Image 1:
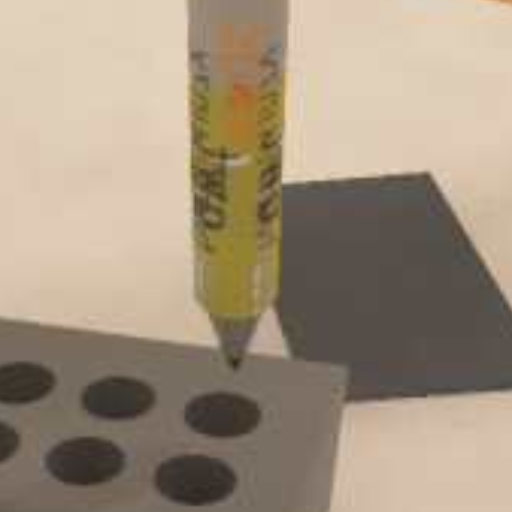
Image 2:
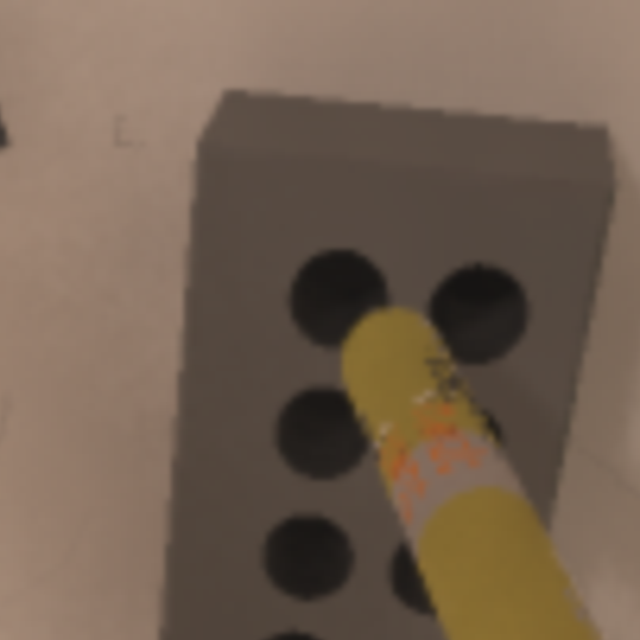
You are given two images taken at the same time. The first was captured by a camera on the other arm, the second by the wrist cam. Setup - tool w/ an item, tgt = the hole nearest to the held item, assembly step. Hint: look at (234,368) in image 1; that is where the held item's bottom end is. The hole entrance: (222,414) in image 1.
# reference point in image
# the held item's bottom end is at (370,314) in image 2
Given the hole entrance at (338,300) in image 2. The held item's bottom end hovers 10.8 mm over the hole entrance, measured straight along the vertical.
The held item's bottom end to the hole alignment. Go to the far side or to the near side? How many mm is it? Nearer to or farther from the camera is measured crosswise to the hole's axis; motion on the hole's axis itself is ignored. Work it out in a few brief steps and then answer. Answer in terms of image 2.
Image 2: leading end at (370,314), hole at (338,300)
Image 1: leading end at (234,368), hole at (222,414)
Let g be the gap along the axis, d the offset away from image 2's camera, and s the offset to the right in image 2
s ≈ 3.7 mm
In image 2 it looks 0.7 mm out along the axis: 0.3 g + 0.95 d - 0.03 s = 0.7
In image 1 it looks 6.2 mm out along the axis: 0.81 g + 0.17 d - 0.56 s = 6.2
Solving: g = 10.7 mm, d = -2.5 mm
Final answer: 2.5 mm to the far side

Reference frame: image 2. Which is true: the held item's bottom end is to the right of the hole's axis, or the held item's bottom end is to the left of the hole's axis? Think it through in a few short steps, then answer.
Leading end at (370,314), hole at (338,300)
Gap along the axis ≈ 10.8 mm
Pushed straight in, it lands at (376,284)
Its miss has a component of 33.5 px right
Scale that way ≈ 8.99 px/mm
Offset = 33.5 / 8.99 = 3.7 mm
Final answer: right
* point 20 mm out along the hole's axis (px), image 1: (229,291)
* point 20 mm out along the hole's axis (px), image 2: (324,359)
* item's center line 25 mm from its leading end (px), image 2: (410,399)
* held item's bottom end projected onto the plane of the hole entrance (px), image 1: (230,432)

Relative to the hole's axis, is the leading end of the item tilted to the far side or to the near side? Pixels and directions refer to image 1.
far side
